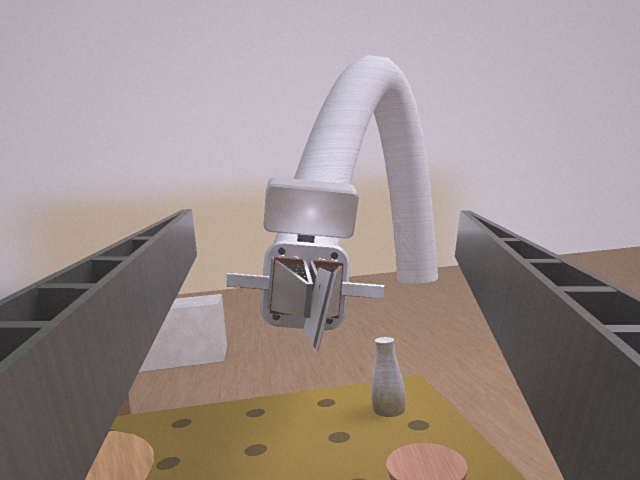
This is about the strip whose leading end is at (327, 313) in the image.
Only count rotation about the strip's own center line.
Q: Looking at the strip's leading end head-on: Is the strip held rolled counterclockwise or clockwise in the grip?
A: clockwise

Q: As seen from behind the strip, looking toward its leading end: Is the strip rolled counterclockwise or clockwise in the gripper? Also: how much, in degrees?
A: 9 degrees counterclockwise

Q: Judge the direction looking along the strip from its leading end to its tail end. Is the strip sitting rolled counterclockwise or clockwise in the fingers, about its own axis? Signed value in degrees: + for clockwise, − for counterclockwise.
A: +9

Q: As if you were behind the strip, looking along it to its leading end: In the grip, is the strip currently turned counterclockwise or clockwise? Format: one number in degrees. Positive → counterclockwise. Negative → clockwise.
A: +9
